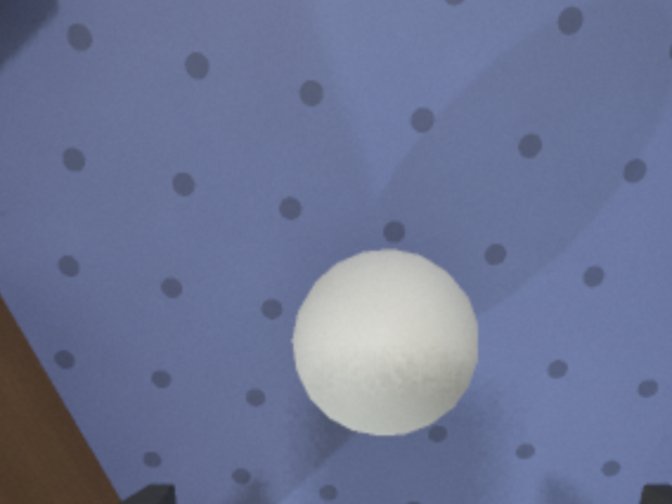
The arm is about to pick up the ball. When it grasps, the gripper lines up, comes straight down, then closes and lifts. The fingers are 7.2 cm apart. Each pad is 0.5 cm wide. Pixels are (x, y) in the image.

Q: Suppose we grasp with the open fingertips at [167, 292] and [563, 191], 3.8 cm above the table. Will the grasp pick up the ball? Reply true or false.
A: false
